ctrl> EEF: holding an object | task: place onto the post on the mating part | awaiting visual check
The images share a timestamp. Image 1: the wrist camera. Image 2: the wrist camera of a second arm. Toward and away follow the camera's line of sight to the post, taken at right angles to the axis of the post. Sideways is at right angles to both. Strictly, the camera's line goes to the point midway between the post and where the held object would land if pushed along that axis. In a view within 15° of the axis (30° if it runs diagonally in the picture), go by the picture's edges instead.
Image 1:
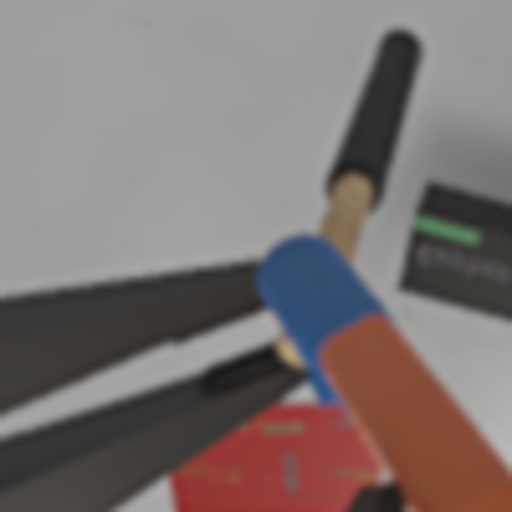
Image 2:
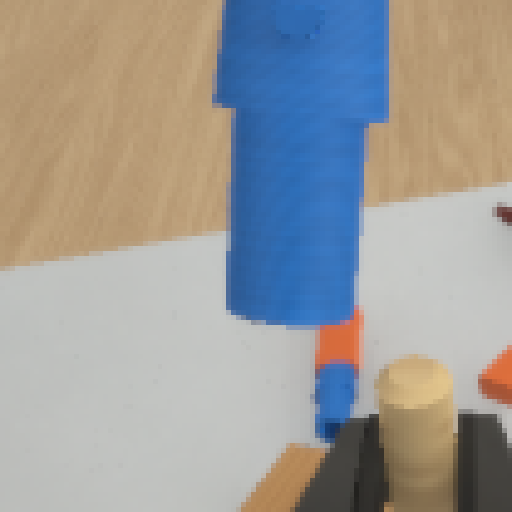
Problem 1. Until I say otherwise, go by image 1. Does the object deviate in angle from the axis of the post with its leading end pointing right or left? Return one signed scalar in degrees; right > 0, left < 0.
-23.0

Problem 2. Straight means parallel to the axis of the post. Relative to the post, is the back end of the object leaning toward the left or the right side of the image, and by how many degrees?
Toward the right side, 23.0 degrees

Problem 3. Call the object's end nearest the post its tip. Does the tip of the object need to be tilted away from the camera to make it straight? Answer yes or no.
no

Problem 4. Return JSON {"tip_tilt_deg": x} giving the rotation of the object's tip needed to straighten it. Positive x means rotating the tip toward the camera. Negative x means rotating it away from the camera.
{"tip_tilt_deg": 11.2}

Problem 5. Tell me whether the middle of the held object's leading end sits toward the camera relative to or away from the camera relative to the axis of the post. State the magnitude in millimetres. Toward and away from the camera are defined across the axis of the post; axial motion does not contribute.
toward, 14.9 mm

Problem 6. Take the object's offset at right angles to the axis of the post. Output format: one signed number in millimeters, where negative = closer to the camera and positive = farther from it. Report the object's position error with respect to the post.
-14.9

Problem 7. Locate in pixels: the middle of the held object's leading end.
(301, 275)

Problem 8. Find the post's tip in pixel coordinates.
(300, 348)

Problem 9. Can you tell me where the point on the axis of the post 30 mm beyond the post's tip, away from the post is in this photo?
(266, 450)

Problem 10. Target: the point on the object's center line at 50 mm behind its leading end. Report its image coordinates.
(412, 429)

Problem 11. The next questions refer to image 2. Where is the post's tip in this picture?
(412, 370)

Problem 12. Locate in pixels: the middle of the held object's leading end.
(291, 311)

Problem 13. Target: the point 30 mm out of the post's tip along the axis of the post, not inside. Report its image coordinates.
(386, 116)

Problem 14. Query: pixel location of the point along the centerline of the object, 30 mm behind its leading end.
(305, 29)

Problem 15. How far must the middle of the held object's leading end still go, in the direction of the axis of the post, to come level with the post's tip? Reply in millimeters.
3.0 mm

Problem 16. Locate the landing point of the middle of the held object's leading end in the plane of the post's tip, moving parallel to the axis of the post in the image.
(295, 333)

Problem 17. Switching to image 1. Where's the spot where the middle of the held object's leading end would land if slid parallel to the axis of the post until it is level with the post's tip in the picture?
(304, 266)
